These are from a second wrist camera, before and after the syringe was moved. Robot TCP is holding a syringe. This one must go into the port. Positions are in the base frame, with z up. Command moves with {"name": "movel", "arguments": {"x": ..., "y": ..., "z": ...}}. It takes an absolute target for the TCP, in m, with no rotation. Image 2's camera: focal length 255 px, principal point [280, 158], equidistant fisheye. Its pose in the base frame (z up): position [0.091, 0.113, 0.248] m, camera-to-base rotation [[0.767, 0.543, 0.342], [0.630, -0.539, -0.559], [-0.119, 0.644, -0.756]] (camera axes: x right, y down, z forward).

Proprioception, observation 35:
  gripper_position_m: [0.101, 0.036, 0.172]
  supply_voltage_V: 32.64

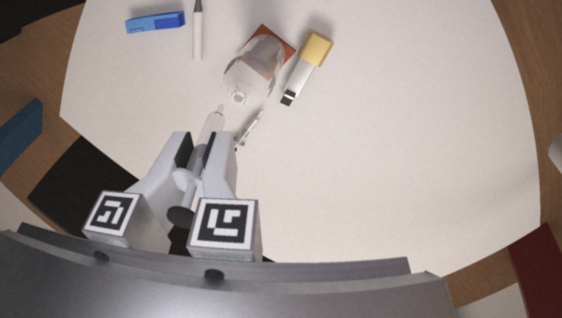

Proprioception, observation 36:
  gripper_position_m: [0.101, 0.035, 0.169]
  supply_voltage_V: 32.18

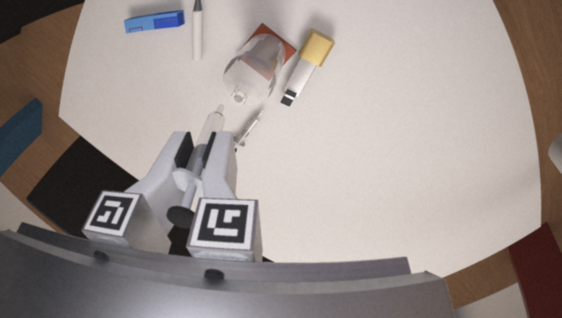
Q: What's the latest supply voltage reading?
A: 32.18 V
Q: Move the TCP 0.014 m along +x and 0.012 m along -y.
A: {"name": "movel", "arguments": {"x": 0.115, "y": 0.023, "z": 0.169}}
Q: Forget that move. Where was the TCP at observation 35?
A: [0.101, 0.036, 0.172]
